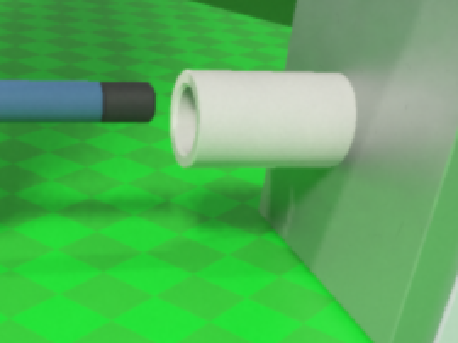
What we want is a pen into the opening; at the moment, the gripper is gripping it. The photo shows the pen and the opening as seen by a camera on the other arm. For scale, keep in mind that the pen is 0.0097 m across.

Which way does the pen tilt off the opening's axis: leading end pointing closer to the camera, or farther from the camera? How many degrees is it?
0°

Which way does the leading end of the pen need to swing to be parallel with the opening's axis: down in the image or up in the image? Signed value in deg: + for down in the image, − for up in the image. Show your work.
Leading end at (151, 102)
30 mm back along its center line: (32, 102)
If it were straight, that would be at (32, 101)
The difference has a component of 0.3 px down in the image
At about 4.44 px/mm, that's 0.3 / 4.44 = 0.1 mm
Its rear end leans asin(0.1 / 30) = 0° that way
Answer: 0

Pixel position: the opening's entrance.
(184, 120)

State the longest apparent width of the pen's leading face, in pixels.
33

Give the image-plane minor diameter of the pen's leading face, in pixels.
9

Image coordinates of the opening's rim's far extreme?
(174, 119)

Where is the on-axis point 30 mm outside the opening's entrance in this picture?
(68, 120)

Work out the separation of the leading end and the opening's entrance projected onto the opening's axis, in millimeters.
8.7

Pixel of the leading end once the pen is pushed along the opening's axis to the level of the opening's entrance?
(184, 103)

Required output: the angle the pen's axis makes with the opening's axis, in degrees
0
